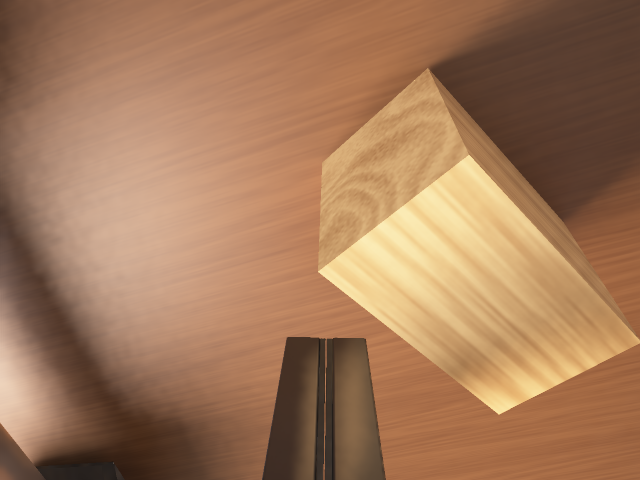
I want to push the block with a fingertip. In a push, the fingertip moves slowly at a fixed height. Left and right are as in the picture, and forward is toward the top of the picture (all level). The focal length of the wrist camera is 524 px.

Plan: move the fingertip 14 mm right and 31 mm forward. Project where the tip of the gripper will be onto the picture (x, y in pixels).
[405, 237]

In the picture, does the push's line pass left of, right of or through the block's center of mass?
Left of it

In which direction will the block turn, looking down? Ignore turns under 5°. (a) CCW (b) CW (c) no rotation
b
